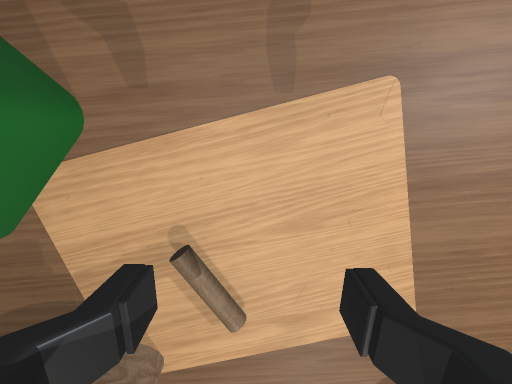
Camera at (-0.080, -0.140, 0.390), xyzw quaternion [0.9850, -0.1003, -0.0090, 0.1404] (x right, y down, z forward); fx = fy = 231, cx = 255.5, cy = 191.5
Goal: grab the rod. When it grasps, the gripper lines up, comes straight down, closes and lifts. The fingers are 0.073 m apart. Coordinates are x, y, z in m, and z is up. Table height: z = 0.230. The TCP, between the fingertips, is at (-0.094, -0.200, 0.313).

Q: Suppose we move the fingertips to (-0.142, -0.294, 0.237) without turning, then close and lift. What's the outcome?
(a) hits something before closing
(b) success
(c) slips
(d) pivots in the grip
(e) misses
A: c

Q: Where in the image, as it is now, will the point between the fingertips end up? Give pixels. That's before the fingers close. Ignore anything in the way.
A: (218, 329)

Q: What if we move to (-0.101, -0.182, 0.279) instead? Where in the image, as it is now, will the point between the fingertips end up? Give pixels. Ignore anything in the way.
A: (229, 216)

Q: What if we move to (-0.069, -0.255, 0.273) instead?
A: (308, 309)

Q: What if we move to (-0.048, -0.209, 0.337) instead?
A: (407, 339)

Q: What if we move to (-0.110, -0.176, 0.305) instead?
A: (196, 232)

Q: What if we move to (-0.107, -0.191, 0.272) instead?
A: (223, 227)

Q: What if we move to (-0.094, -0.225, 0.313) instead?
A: (261, 336)

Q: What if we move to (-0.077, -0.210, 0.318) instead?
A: (299, 310)
